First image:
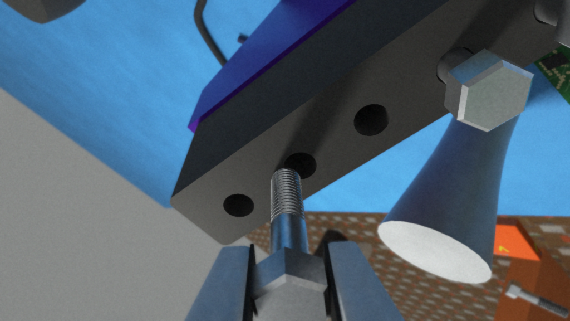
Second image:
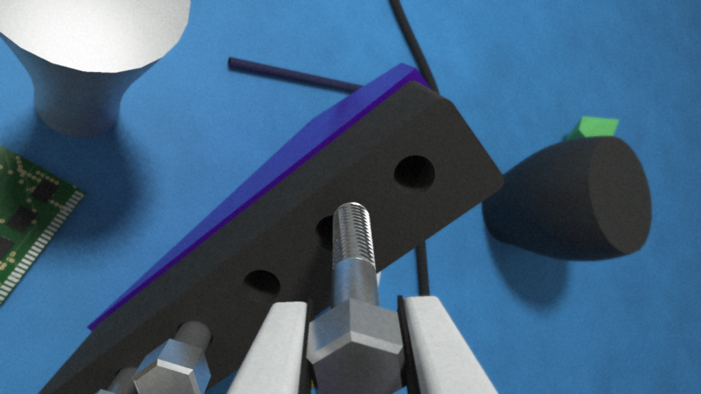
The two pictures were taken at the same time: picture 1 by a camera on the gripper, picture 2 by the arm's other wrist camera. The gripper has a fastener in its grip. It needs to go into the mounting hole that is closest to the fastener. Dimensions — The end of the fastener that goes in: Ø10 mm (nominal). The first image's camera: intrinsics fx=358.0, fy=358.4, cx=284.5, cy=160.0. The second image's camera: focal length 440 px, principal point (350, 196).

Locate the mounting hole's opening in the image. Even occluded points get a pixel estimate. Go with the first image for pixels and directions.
(300, 166)
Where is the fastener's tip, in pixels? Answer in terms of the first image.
(285, 179)
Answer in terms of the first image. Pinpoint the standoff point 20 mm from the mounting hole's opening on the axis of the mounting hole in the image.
(304, 207)
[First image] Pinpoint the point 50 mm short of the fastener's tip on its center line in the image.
(291, 300)
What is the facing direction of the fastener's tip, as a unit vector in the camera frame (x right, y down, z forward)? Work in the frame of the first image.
[-0.02, -0.45, 0.89]
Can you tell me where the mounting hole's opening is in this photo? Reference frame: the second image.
(334, 233)
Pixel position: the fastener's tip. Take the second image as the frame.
(351, 217)
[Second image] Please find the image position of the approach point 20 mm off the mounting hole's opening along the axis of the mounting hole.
(332, 269)
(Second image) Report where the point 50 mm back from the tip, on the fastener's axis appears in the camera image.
(357, 364)
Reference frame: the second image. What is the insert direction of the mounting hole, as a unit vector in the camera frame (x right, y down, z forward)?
[-0.01, -0.33, 0.94]
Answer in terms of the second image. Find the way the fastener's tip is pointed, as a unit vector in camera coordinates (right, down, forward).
[-0.02, -0.45, 0.89]
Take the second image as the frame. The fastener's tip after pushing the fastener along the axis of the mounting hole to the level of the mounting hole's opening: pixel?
(351, 216)
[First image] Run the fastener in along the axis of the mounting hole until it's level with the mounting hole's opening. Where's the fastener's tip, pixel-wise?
(285, 178)
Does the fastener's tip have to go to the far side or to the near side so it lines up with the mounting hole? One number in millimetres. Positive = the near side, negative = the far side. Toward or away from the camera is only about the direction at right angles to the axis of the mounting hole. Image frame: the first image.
4.6
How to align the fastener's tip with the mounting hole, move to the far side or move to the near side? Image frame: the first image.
Near side
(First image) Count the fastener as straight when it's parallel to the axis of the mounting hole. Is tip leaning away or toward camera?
away
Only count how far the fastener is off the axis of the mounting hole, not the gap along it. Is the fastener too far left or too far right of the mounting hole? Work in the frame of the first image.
left
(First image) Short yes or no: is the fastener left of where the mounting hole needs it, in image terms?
Yes
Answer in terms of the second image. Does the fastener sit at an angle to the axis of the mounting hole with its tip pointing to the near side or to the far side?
Near side
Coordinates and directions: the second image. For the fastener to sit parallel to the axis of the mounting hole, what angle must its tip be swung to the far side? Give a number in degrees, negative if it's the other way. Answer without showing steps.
7
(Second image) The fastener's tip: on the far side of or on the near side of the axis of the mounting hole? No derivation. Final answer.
Near side
